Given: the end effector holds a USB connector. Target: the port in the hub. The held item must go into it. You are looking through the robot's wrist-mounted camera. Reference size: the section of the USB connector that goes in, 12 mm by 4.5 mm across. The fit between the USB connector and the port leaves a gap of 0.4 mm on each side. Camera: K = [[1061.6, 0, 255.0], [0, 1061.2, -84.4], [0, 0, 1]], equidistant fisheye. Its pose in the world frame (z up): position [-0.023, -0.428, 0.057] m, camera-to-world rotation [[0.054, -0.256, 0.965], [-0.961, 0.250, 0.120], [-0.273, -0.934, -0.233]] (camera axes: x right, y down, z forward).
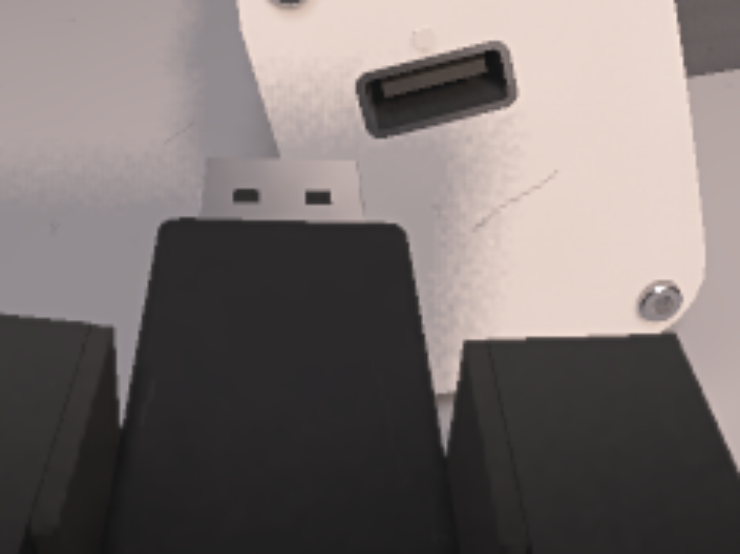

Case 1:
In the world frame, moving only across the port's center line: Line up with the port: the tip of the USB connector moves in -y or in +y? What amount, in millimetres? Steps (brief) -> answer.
Move right ≈ 13.9 mm, along [0.00, -0.99, -0.16]
Move away from the camera ≈ -0.3 mm, along [0.00, 0.16, -0.99]
y: 13.9 × -0.99 + -0.3 × 0.16 = -13.8 mm
Answer: -y, 13.8 mm
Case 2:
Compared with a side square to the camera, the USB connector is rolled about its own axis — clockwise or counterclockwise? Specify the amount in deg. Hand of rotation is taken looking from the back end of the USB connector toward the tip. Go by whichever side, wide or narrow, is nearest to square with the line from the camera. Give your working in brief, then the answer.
Across its tip, its midline runs from (206, 179) to (356, 183)
Square to the camera, that would run from (206, 181) to (357, 181)
So it's rolled about 1° clockwise
Answer: Clockwise, 1°
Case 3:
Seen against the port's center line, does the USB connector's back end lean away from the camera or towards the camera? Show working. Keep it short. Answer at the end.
If it were straight, the USB connector would be seen about 29° from end-on
It's seen about 32° from end-on
Its back end leans 32 - 29 = 3° away from the camera, so its tip points towards the camera
Answer: Away
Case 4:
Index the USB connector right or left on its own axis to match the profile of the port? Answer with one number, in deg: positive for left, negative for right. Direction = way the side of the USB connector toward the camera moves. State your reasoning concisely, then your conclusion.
Across its tip, its midline runs from (206, 179) to (356, 183)
Matched to the port, that would run from (209, 198) to (355, 164)
So it's rolled about 17° right
Answer: 17
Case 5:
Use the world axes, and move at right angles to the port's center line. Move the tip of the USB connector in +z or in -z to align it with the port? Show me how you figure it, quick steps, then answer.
Move right ≈ 13.9 mm, along [0.00, -0.99, -0.16]
Move away from the camera ≈ -0.3 mm, along [0.00, 0.16, -0.99]
z: 13.9 × -0.16 + -0.3 × -0.99 = -1.9 mm
Answer: -z
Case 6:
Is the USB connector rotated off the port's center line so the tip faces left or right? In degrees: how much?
Left, 1°
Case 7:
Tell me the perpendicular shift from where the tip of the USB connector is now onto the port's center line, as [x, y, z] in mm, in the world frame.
[0.0, -13.7, -1.9]
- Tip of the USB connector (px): (281, 182)
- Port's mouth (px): (437, 90)
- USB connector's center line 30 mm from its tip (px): (279, 458)
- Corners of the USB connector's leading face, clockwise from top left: (206, 155), (358, 159), (355, 206), (206, 203)
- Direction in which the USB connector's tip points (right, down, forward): [0.02, -0.30, 0.95]
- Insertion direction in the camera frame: [0.05, -0.26, 0.97]
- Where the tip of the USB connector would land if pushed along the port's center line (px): (286, 108)
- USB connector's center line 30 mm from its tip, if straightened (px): (263, 440)
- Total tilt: 3°
